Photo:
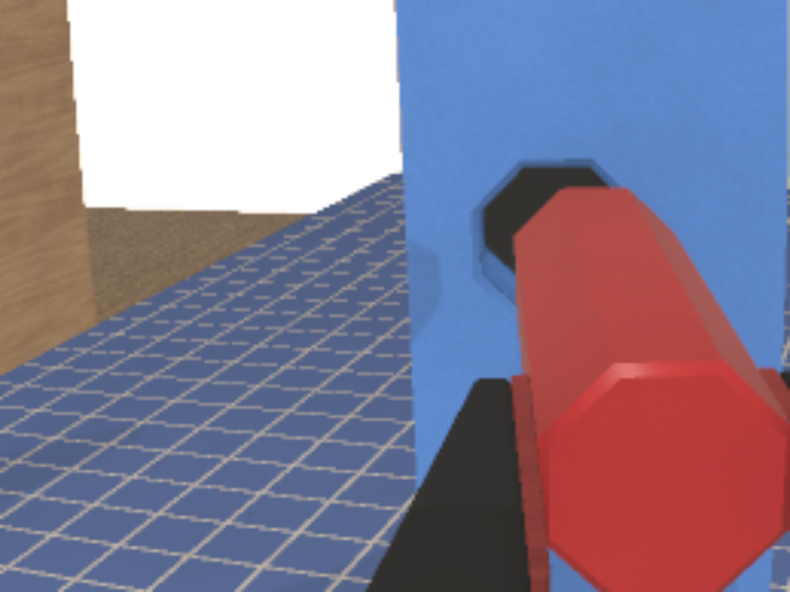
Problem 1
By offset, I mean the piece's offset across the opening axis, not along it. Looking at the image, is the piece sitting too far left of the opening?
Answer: No
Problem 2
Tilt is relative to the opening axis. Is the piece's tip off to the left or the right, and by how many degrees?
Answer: The left, 2°
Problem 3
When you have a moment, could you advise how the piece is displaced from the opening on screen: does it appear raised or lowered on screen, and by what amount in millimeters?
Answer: Lowered, 1 mm
